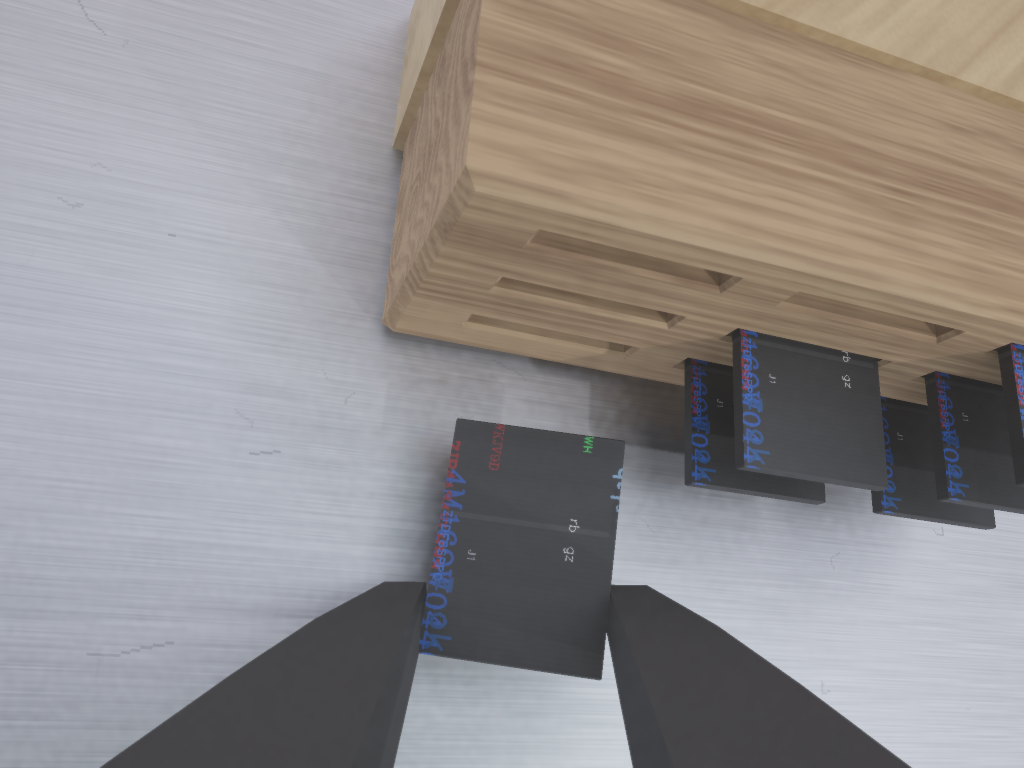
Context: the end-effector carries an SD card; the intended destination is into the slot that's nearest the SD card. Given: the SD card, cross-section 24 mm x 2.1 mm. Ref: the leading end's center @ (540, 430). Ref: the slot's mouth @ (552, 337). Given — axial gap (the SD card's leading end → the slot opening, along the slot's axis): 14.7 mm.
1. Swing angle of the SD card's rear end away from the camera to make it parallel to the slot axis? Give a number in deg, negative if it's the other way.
-0.6
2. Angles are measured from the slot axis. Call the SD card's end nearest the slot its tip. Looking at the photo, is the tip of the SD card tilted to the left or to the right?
To the right.
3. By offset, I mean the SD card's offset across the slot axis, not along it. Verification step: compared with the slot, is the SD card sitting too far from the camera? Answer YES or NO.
NO
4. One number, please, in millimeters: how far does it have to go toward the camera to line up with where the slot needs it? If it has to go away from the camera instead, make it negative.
-0.7 mm
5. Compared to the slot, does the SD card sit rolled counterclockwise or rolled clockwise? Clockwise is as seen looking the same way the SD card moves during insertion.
Counterclockwise
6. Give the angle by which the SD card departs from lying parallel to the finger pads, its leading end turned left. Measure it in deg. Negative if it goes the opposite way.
-7.2
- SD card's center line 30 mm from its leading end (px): (511, 650)
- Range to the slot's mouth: 12.1 cm
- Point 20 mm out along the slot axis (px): (545, 468)
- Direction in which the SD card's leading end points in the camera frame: [0.14, -0.94, 0.31]
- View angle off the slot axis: 67.7°
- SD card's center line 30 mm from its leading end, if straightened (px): (528, 652)
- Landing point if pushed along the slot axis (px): (545, 335)
